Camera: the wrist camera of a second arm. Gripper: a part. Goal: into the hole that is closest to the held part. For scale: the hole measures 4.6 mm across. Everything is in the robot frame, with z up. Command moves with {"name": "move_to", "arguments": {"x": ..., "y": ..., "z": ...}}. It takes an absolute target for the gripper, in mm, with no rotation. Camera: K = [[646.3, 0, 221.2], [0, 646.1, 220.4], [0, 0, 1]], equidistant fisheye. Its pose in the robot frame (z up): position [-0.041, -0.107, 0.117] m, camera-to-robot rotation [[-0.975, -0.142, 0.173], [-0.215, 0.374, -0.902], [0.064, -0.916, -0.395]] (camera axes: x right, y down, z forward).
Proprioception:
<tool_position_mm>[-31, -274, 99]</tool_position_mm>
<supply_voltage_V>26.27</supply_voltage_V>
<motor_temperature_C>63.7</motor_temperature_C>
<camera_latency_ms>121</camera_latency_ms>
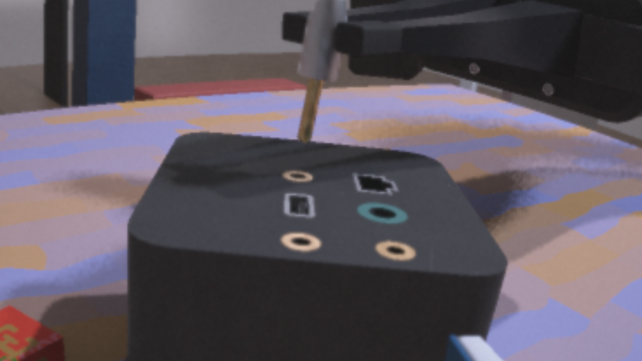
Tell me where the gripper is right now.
[-31, -274, 99]
